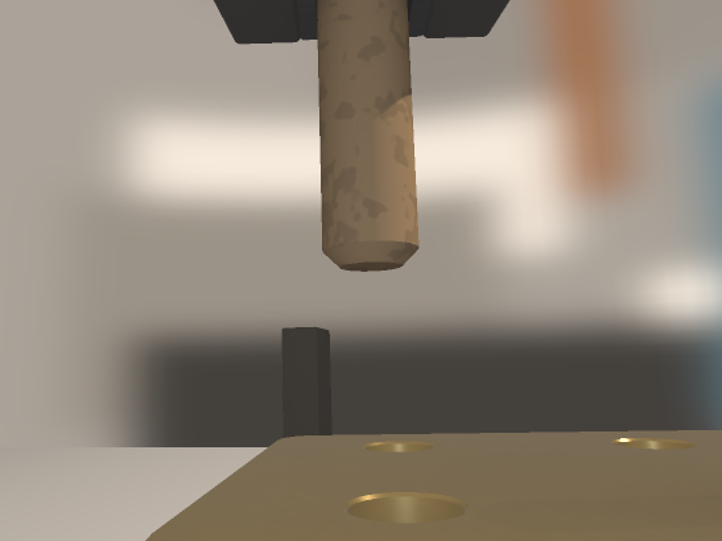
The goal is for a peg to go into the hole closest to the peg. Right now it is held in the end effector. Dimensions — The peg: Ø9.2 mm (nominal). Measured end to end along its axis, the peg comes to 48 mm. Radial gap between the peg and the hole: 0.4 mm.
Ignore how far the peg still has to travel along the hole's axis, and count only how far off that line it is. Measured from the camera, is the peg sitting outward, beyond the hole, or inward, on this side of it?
Outward
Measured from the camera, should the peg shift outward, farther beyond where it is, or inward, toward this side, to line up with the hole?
Inward
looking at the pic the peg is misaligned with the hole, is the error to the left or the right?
to the left
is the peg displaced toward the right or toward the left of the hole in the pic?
toward the left
